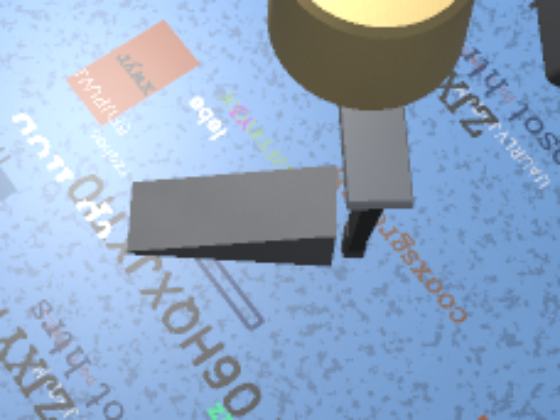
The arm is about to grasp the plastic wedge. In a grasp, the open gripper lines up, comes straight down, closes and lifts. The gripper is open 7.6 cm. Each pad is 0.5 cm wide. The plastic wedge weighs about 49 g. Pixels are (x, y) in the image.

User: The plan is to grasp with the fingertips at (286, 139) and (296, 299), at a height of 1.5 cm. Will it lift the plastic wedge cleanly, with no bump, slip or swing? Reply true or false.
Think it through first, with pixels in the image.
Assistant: Way in: clear.
The fingers overlap it by 1.3 cm from their tips.
Width at the pads: 3.3 cm
Once gripped, the pads press on it about 5° from head-on.
Weight: about 49 g
Center of mass: (259, 216), 1.4 cm horizontally from the middle of where it's gripped
The pads can hold that.
Answer: true
